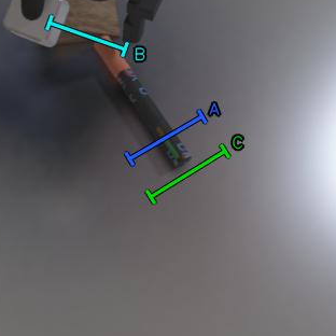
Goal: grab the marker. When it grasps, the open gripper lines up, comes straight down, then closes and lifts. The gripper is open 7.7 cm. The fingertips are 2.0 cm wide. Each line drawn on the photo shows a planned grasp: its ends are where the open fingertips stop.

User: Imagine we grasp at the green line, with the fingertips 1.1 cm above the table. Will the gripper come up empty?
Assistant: Yes.
